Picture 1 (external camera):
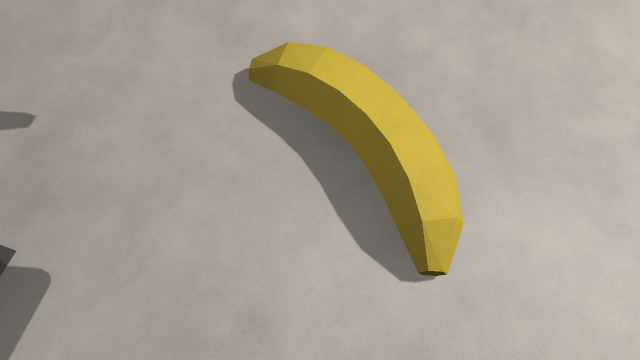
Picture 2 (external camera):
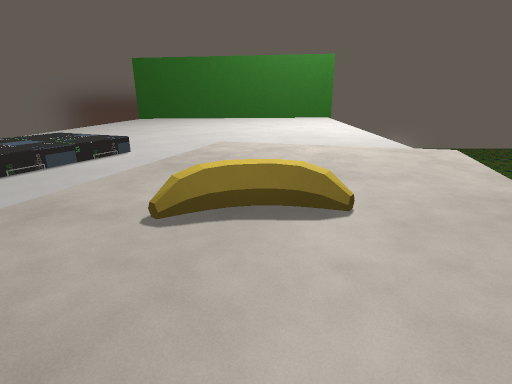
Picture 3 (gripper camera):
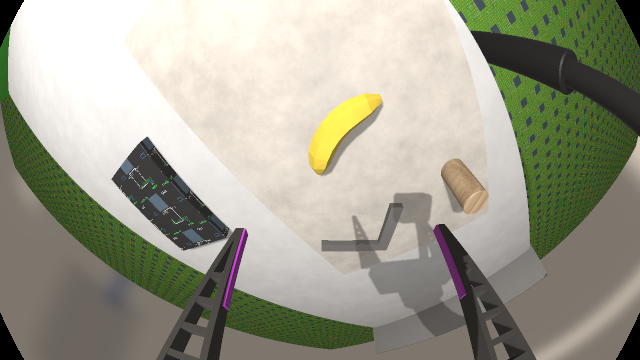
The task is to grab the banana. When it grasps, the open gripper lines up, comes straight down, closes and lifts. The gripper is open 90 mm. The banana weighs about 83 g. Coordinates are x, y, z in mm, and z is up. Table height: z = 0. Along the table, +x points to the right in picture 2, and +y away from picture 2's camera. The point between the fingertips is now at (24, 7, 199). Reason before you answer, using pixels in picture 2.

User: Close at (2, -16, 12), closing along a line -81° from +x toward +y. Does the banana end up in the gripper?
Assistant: Open fingertips: (244, 172) and (263, 206)
Their height above the table: 12 mm
Way in: clear.
The fingers overlap it by 19 mm from their tips.
Width at the pads: 35 mm
Once gripped, the pads press on it about 5° from head-on.
Weight: about 83 g
Center of mass: (252, 185), 6 mm horizontally from the middle of where it's gripped
The pads can hold that.
Answer: Yes
